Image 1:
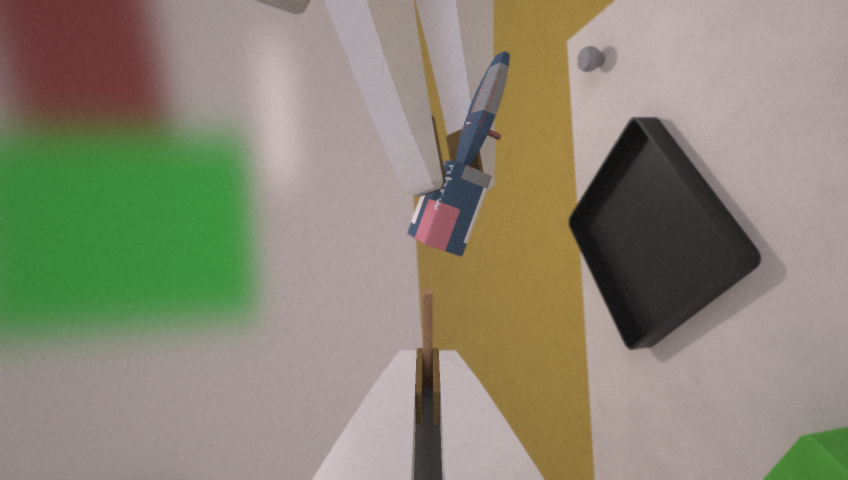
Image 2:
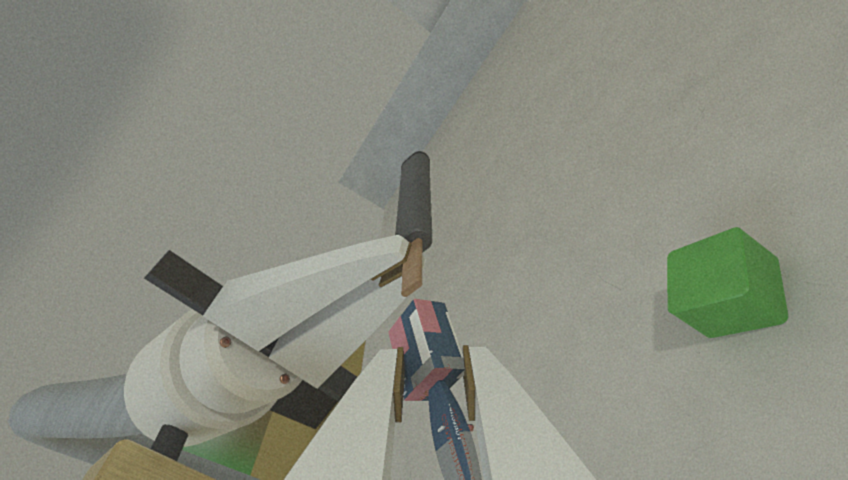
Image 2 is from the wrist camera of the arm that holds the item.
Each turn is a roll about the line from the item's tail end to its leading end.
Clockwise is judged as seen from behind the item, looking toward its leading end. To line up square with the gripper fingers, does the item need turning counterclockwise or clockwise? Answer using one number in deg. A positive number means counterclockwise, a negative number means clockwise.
32
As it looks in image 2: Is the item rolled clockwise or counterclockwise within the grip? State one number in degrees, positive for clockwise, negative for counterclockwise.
32
